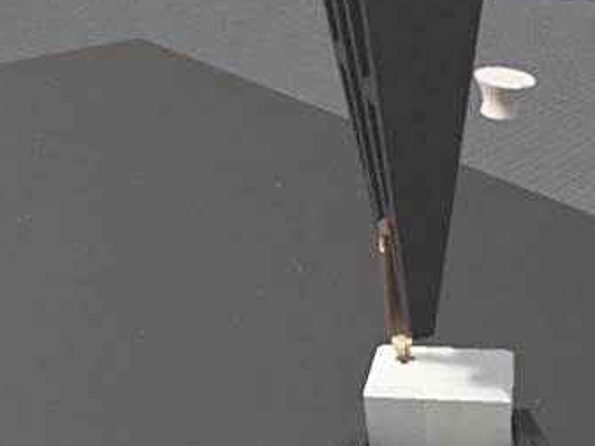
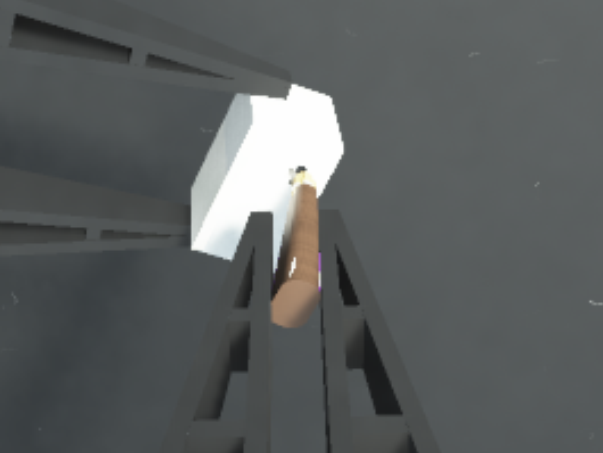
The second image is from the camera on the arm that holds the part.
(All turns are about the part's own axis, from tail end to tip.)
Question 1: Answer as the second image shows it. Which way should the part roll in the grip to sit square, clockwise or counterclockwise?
Counterclockwise

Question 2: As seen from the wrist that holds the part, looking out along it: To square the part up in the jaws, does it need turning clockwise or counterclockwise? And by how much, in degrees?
Counterclockwise, 24 degrees

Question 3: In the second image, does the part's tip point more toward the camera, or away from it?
Away
